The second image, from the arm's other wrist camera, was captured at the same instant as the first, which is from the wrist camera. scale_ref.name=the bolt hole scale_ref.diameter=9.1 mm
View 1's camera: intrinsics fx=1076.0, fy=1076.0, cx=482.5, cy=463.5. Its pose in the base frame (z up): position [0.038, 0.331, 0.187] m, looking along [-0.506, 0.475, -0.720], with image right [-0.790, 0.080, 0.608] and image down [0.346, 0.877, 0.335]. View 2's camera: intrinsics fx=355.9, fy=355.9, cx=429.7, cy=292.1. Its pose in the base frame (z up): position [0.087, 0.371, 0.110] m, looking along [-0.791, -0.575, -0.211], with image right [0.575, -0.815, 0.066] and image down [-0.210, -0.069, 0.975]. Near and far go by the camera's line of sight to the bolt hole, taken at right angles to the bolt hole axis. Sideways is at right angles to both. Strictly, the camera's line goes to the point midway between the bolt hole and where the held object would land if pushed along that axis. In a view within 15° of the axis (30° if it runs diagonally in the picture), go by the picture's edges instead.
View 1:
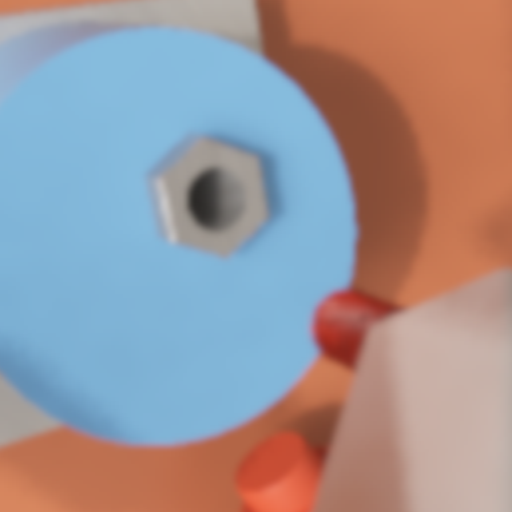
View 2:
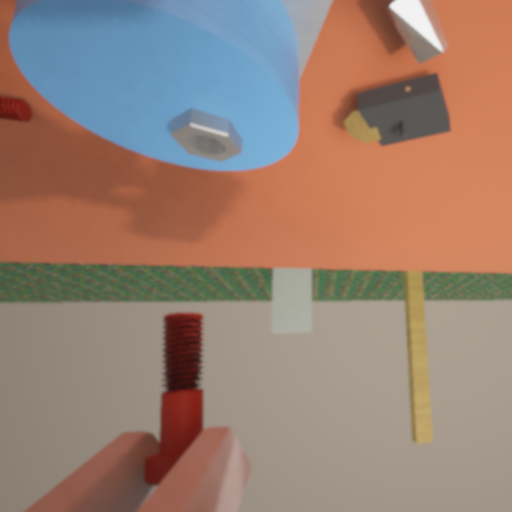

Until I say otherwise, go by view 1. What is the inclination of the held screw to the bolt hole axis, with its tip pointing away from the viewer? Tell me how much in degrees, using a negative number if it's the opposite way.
4
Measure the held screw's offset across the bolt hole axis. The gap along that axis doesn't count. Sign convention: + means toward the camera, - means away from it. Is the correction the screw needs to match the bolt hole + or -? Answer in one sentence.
The correction is -.
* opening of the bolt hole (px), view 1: (216, 199)
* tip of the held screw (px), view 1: (343, 325)
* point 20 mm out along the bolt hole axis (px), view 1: (284, 224)
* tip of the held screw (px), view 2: (183, 315)
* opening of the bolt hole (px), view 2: (207, 145)
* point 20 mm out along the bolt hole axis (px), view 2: (202, 209)
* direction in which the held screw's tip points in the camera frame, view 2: [-0.14, -0.97, 0.22]
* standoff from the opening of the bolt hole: 51 mm
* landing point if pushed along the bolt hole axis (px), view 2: (199, 120)
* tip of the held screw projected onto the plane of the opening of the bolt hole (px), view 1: (150, 234)
